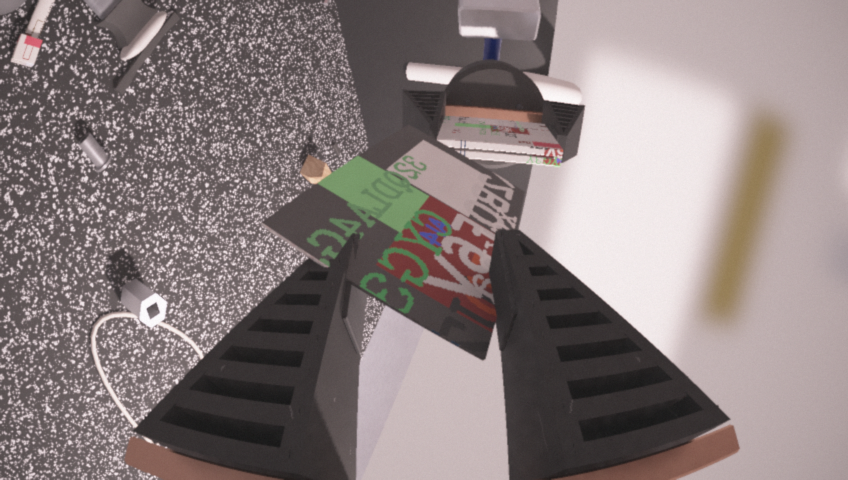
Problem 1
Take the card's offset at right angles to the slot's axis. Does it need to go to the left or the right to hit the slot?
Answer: right
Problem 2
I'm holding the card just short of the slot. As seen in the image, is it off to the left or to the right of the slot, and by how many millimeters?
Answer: To the left, 15 mm
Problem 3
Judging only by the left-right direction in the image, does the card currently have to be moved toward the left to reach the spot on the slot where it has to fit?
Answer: No
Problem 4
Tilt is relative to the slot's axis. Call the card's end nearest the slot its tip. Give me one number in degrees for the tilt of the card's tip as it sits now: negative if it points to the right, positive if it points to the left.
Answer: -11.0°
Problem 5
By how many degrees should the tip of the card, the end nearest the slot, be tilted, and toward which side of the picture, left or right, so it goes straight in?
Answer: 11.0° to the left
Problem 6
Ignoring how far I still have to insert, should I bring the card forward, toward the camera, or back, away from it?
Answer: I should bring it back.
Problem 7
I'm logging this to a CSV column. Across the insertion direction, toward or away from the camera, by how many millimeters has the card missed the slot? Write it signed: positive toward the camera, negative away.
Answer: 9
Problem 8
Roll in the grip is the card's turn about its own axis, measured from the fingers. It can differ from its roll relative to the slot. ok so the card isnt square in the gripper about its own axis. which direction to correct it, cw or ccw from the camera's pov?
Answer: ccw
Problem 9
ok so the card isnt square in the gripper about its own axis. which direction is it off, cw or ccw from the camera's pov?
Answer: cw
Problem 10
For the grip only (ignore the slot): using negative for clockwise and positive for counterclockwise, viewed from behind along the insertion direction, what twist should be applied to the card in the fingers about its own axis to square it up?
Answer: 26.0°
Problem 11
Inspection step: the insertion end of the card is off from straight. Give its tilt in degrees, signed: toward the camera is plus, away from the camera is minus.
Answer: -2.2°
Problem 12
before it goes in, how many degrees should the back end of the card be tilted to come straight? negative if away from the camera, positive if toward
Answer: -2.2°
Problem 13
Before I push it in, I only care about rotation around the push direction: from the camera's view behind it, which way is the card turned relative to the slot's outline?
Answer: Clockwise
